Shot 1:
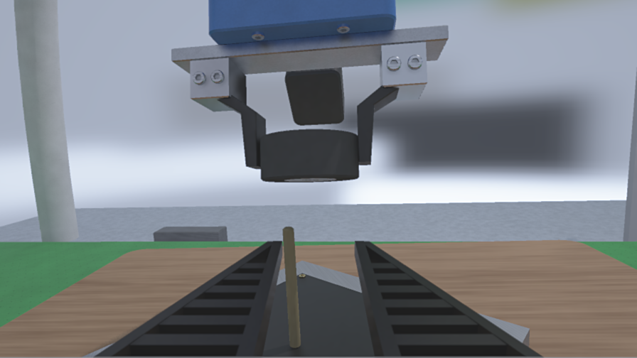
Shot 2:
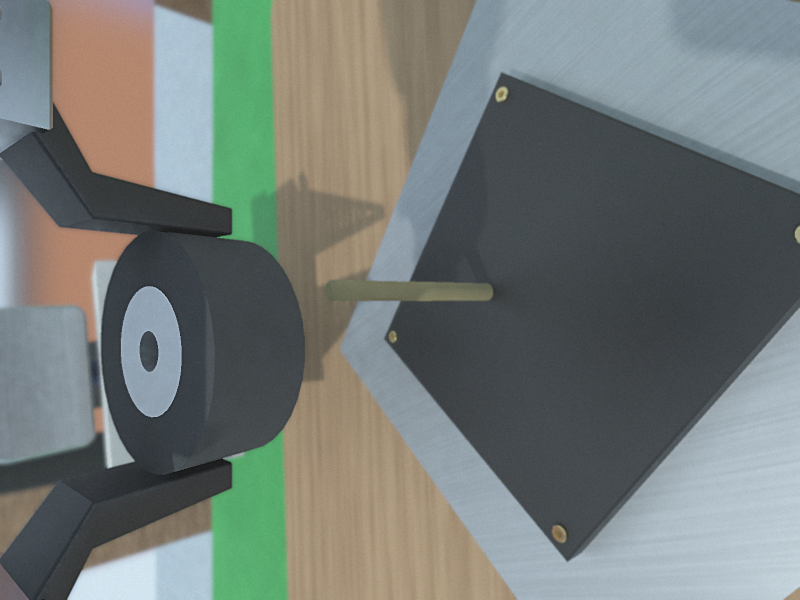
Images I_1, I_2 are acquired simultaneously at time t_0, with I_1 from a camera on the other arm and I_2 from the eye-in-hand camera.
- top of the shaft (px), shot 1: (288, 227)
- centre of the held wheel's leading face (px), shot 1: (310, 180)
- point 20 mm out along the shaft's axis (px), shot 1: (285, 183)
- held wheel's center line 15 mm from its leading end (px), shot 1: (309, 145)
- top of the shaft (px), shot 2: (328, 290)
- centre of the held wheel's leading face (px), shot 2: (239, 344)
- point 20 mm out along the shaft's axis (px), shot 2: (244, 289)
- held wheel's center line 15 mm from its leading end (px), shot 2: (165, 349)
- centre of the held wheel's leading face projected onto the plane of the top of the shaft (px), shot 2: (328, 338)
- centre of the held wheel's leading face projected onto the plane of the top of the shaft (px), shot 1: (312, 227)
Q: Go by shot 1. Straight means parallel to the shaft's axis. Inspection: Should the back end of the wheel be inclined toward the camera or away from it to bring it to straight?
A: The back end should be inclined 11.7° toward the camera.
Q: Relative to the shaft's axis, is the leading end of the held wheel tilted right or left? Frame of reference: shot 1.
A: left
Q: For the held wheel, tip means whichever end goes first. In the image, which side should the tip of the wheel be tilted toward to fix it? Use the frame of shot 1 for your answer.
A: Right
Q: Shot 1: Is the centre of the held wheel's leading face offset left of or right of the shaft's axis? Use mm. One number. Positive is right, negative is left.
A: 10.9
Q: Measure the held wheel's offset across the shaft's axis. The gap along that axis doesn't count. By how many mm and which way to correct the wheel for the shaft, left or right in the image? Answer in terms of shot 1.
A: 10.9 mm left
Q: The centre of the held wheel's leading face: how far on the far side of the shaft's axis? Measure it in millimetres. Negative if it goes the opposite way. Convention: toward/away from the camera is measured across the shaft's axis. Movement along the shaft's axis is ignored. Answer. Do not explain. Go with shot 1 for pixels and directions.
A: -2.2
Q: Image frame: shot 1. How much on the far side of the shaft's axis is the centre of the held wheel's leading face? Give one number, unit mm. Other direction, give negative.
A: -2.2
